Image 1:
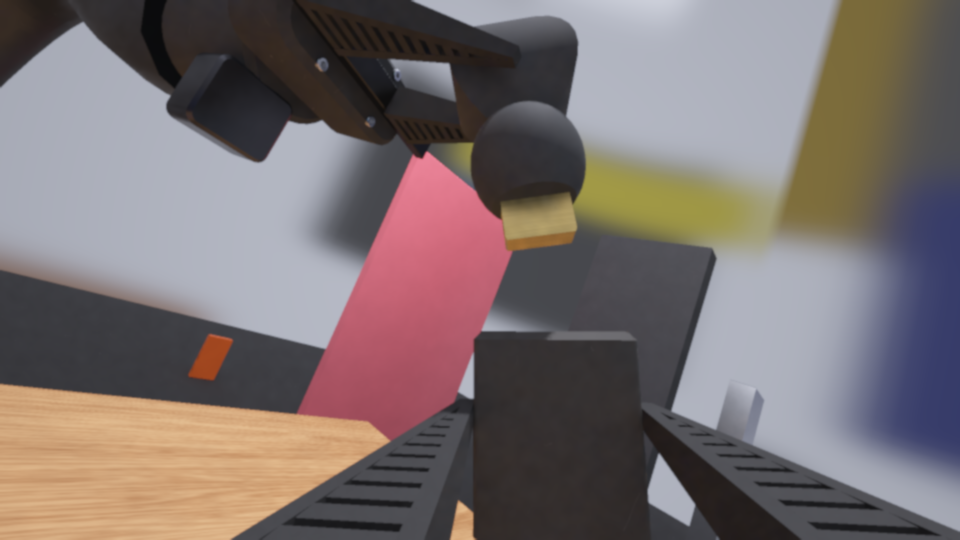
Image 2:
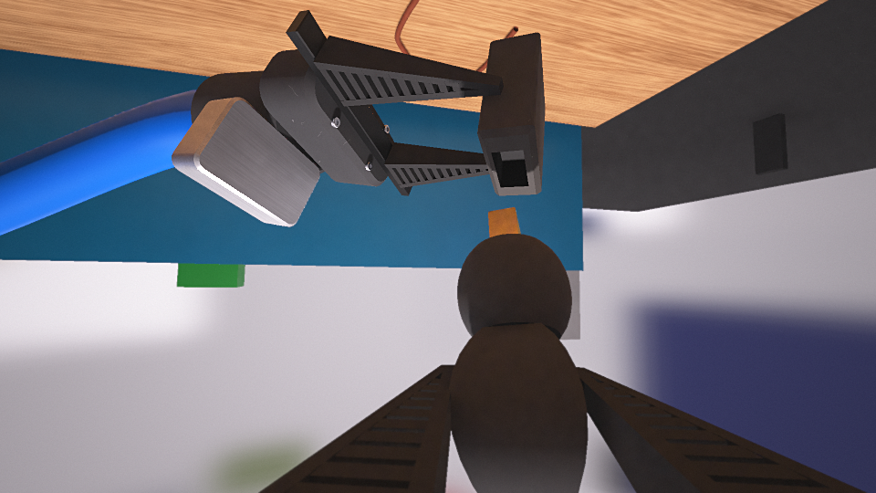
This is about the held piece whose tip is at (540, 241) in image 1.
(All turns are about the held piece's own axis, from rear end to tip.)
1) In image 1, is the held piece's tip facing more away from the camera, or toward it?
toward
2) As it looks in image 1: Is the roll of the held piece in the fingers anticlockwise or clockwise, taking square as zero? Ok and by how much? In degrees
clockwise, 13°
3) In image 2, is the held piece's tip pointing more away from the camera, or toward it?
away
